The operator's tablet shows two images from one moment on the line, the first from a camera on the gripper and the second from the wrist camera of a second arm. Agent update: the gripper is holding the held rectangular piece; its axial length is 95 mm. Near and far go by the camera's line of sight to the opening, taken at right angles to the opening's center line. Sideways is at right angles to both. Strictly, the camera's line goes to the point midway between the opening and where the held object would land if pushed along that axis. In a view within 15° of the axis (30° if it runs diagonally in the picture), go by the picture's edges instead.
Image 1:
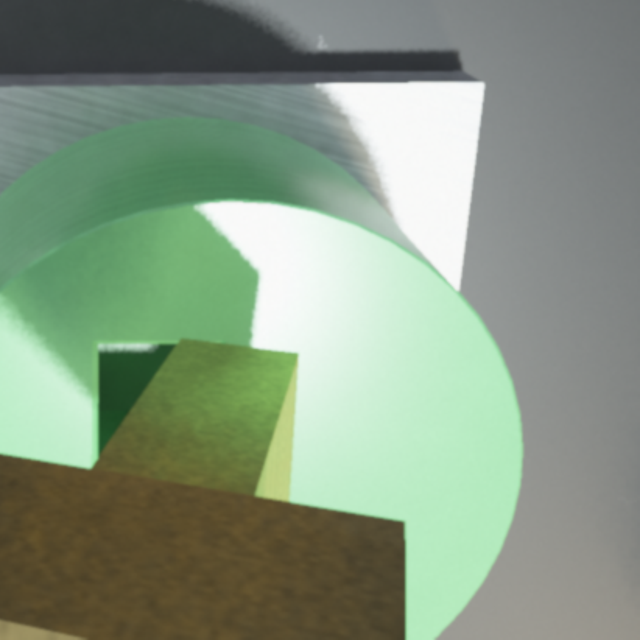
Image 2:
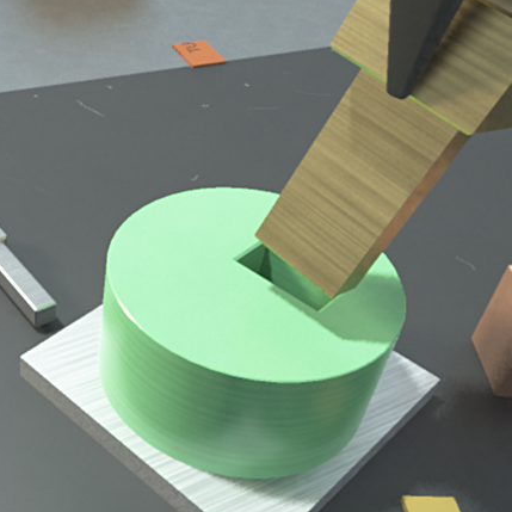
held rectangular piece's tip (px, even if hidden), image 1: [234, 447]
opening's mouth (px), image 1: [155, 439]
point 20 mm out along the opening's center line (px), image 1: [170, 511]
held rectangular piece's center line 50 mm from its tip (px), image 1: [167, 614]
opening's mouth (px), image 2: [292, 271]
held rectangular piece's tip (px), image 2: [303, 263]
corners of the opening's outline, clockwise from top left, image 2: [235, 259], [268, 237], [350, 284], [318, 309]
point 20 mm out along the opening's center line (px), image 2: [305, 227]
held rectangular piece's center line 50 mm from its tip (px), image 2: [392, 135]
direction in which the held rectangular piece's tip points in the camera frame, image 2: [-0.37, 0.76, 0.54]
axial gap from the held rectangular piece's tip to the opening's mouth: 14.4 mm
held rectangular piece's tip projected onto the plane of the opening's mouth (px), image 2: [293, 295]
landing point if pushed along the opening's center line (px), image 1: [218, 399]

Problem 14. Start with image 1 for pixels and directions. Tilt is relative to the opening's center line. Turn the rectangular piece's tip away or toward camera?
toward

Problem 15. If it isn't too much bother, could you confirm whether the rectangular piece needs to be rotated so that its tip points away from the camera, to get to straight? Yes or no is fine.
No

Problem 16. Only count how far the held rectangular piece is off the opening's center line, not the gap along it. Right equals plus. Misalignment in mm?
11.8 mm

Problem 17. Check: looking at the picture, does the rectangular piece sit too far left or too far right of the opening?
Too far right

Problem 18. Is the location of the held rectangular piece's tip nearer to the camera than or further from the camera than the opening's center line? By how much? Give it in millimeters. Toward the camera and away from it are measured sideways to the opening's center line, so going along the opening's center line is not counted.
nearer, 4.8 mm

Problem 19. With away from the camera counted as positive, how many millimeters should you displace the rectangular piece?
4.8 mm

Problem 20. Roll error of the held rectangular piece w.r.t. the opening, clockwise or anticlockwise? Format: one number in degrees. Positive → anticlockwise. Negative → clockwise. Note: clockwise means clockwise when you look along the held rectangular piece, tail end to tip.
0

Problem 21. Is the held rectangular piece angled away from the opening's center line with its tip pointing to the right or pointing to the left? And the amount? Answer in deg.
right, 15°

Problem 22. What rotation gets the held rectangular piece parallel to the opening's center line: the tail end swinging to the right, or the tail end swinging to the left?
right

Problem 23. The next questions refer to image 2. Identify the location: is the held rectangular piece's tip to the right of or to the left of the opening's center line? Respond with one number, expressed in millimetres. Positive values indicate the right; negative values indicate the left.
2.7

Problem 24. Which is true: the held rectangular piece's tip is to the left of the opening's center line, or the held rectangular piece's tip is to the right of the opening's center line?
right
